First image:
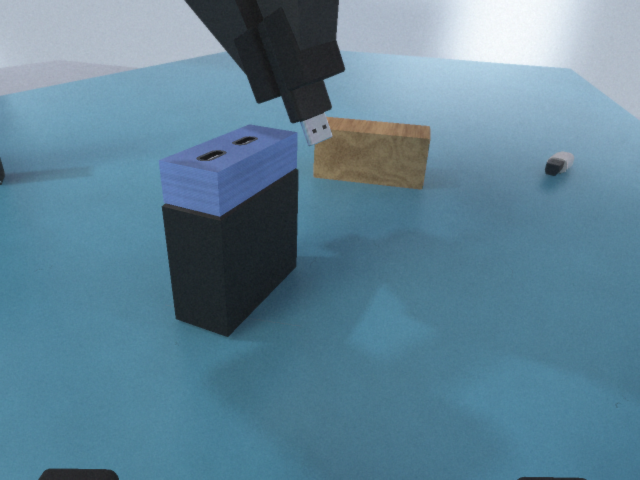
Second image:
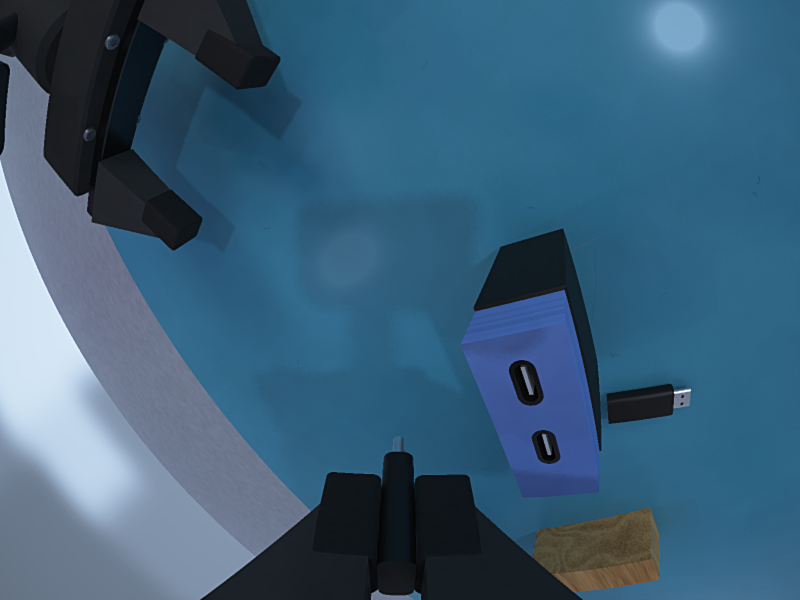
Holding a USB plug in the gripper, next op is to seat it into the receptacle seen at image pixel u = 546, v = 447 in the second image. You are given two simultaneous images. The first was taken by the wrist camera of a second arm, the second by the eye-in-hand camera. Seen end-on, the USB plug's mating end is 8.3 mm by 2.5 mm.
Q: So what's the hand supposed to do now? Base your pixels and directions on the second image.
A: Swing the USB plug's rear end 20.7 degrees left and 12.2 degrees to the far side, pivoting on its leading end. Roll it 25.4 degrees counterclockwise, as seen from its rear end. Shift the USB plug 3.02 cm right and 0.74 cm to the near side. Then push it straight in.
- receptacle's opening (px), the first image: [245, 140]
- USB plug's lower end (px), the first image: [320, 141]
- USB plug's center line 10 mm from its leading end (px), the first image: [308, 105]
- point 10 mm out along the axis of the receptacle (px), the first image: [244, 108]
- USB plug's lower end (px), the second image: [398, 449]
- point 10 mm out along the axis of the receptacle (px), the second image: [540, 485]
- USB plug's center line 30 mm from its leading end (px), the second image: [396, 568]
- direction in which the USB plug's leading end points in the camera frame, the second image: [0.01, -0.33, 0.94]
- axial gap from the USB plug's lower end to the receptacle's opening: 0.65 cm
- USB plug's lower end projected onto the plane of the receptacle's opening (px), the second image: [409, 429]
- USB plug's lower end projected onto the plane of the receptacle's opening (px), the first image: [319, 164]
